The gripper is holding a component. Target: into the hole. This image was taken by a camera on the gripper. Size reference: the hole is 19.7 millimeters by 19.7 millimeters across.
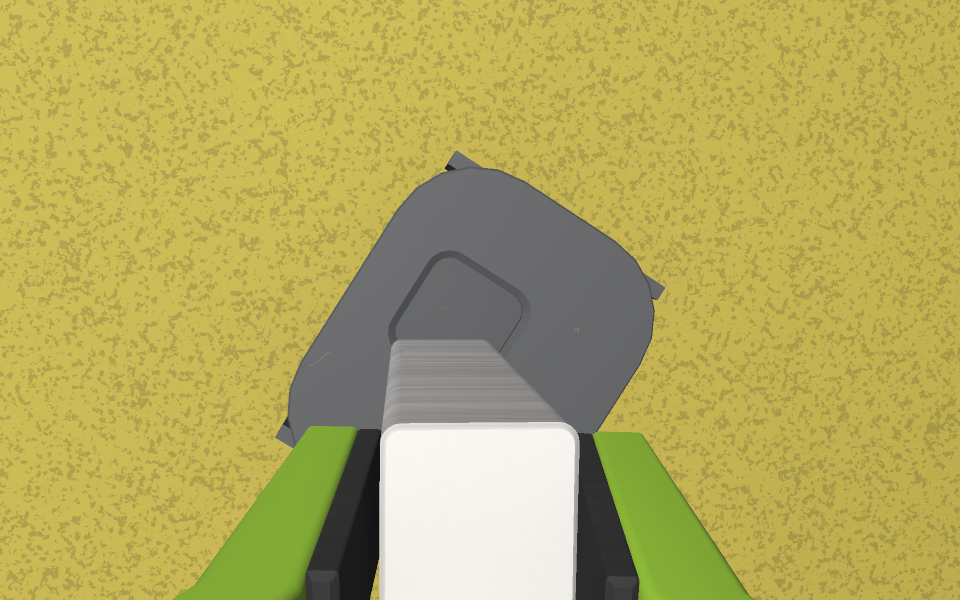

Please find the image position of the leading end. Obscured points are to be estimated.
[441, 389]

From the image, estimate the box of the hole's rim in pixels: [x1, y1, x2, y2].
[388, 250, 530, 392]

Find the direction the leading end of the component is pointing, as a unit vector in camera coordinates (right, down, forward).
[-0.09, -0.05, 0.99]

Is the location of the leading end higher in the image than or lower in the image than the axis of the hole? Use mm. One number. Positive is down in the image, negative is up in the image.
7.2

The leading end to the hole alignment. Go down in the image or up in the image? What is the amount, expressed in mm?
7.2 mm up

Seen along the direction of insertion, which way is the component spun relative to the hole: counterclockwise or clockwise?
It's spun counterclockwise.

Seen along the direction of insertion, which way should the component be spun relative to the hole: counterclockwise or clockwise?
It should be spun clockwise.

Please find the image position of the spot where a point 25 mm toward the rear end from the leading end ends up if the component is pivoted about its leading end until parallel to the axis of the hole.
[451, 426]

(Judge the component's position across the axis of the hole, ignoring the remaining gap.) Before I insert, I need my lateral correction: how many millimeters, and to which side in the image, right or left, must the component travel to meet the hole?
5.0 mm, right

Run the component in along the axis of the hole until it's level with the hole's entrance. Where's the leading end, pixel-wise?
[433, 359]

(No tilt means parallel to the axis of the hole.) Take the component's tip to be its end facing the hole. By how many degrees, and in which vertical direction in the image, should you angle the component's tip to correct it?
2° up

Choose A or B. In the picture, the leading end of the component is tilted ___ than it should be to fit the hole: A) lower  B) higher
A

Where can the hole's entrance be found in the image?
[459, 322]

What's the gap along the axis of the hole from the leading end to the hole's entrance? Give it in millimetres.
Hard to tell from nearly end-on: roughly 25 to 42 mm. A look from the side would help.

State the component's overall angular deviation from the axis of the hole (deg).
2
